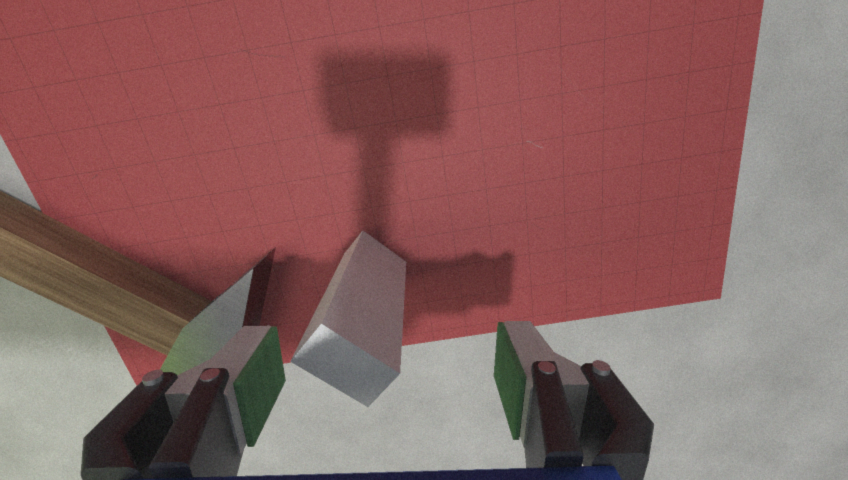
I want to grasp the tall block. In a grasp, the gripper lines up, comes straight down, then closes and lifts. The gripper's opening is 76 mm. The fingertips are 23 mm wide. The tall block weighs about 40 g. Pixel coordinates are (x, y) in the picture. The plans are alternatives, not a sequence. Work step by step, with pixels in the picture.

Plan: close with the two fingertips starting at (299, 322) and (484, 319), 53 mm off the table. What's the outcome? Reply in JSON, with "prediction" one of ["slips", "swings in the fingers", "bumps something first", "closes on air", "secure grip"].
Way in: clear.
The fingers overlap it by 36 mm from their tips.
Width at the pads: 36 mm
Once gripped, the pads press on it head-on.
Weight: about 40 g
Center of mass: (364, 297), 5 mm horizontally from the middle of where it's gripped
The pads can hold that.
Answer: {"prediction": "secure grip"}

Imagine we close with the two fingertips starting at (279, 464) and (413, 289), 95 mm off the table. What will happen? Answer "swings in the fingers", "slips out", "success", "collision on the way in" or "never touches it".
Way in: clear.
Between the pads: nothing. They close 6 mm short of it.
Answer: never touches it
